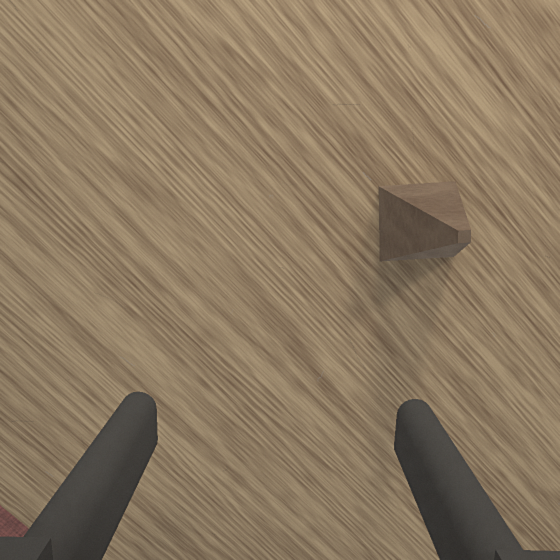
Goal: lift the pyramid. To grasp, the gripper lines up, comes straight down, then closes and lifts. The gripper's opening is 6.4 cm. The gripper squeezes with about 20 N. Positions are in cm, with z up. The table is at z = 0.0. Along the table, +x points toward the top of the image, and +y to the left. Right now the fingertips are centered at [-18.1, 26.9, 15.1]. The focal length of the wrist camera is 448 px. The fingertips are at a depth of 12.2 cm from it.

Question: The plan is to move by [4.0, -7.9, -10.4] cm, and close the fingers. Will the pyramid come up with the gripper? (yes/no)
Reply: yes
